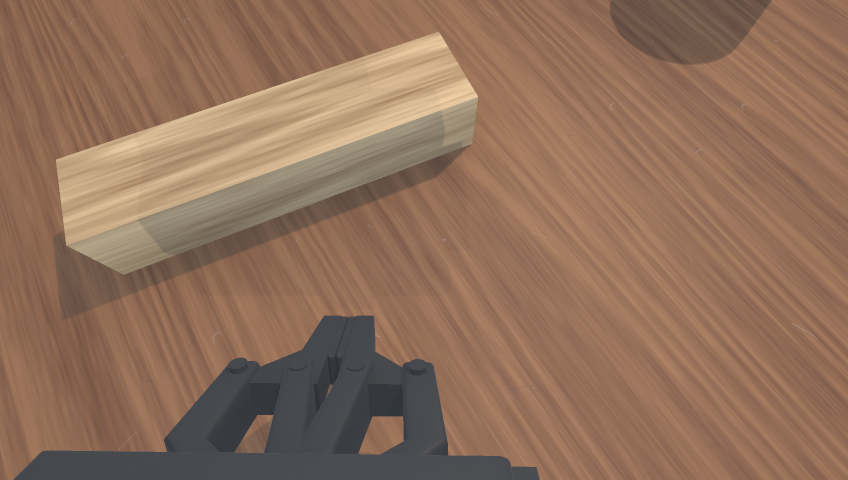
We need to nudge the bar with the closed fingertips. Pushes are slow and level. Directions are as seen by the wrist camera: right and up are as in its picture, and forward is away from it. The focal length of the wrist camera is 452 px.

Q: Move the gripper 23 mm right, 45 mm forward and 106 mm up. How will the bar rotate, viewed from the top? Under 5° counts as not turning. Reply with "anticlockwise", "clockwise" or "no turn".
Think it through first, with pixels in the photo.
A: The push goes from (349, 329) to (424, 49).
In the photo, it goes mostly up.
The center of mass is at (284, 150). Projected to the push's height, it's at (286, 154).
The push's line passes right of the center of mass.
Pushing up, right of the center of mass, turns it counterclockwise.
Answer: anticlockwise
